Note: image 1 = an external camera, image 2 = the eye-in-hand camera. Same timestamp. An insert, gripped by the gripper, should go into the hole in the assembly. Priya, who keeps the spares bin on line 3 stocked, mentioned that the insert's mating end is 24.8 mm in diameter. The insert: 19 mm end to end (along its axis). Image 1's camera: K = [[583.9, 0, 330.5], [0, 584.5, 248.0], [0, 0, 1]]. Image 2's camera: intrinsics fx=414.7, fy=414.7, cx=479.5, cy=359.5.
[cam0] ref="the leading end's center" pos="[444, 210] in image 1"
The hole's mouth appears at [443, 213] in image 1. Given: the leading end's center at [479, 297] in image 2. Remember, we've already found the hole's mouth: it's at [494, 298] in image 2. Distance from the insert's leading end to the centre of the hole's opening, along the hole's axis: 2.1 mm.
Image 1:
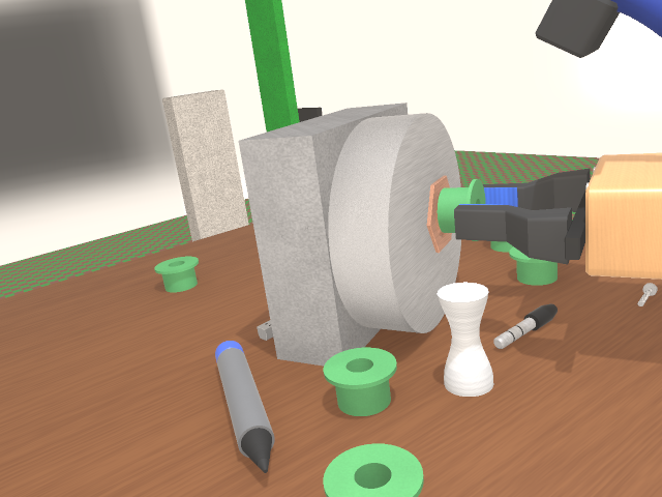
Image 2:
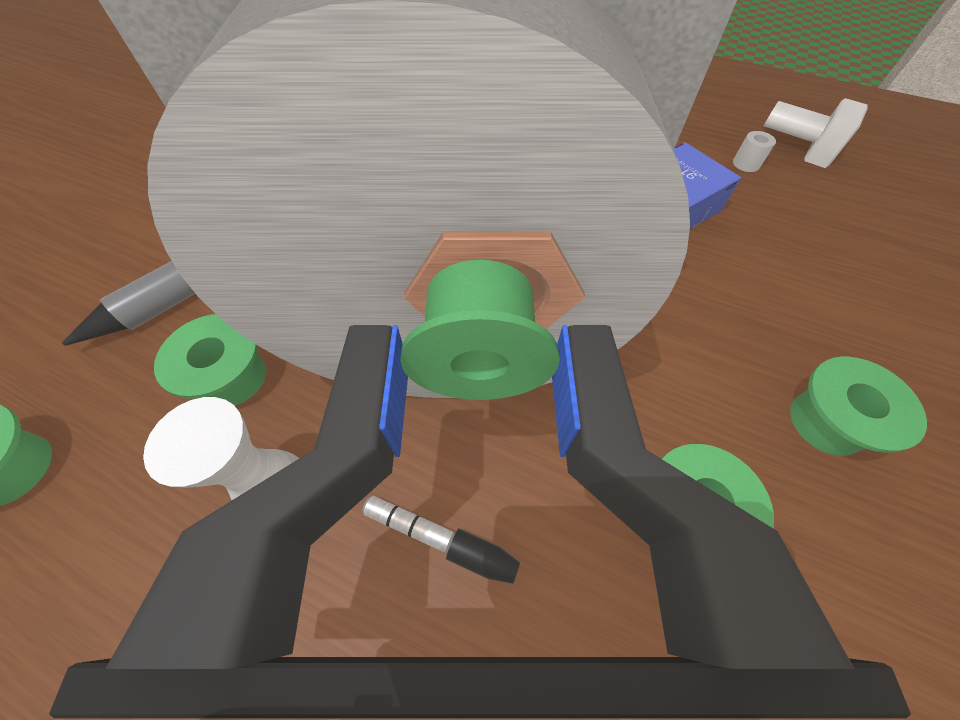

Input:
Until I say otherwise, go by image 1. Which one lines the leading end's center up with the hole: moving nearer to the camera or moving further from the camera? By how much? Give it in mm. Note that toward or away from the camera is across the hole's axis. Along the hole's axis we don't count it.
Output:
4.2 mm further
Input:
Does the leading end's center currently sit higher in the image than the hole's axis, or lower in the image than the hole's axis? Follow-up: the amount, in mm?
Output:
2.0 mm higher
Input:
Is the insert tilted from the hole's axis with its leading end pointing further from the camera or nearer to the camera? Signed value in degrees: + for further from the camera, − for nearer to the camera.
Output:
0
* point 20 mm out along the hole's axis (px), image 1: [478, 214]
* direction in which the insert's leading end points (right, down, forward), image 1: [-0.88, -0.03, 0.48]
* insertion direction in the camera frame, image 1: [-0.88, -0.03, 0.48]
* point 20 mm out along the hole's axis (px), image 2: [495, 370]
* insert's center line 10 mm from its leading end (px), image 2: [479, 332]
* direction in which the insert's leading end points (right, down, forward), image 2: [0.00, -0.86, 0.51]
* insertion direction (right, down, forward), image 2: [0.00, -0.86, 0.51]
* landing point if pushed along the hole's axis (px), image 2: [479, 290]
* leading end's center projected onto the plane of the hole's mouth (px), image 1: [440, 210]
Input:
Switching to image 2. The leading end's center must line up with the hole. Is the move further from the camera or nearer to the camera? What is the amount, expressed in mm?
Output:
3.2 mm further
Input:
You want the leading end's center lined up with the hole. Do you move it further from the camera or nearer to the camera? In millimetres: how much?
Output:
3.2 mm further
